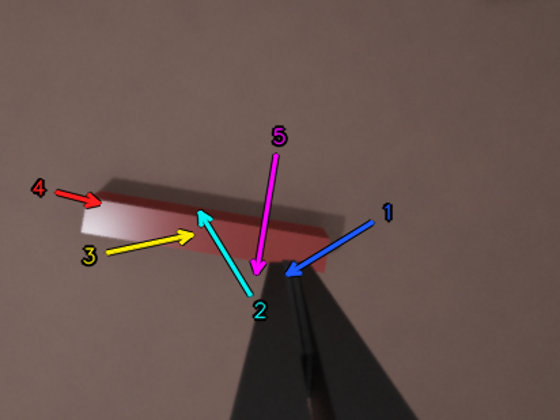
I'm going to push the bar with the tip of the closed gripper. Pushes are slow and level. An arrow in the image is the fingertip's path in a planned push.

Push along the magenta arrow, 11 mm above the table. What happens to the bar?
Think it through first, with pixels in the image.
The push goes from [276, 155] to [256, 272].
In the image, it goes mostly down.
The center of mass is at [207, 230].
The push's line passes right of the center of mass.
Pushing down, right of the center of mass, turns it clockwise.
Answer: It slides, and turns clockwise by about 30° (seen from above).
